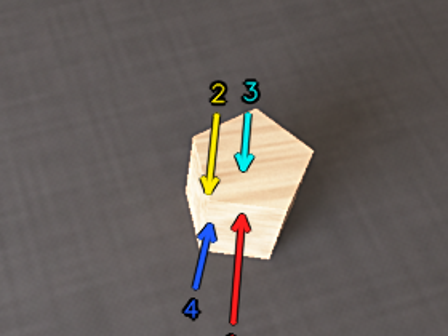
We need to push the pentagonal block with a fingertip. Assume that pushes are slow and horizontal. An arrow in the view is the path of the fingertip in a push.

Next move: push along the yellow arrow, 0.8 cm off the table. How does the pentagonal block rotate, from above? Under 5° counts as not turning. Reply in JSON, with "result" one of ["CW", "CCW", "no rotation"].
{"result": "CCW"}

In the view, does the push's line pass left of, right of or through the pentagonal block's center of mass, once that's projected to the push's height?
Left of it

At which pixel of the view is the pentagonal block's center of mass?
(244, 188)

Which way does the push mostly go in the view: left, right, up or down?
down

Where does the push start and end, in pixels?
From (216, 115) to (208, 191)
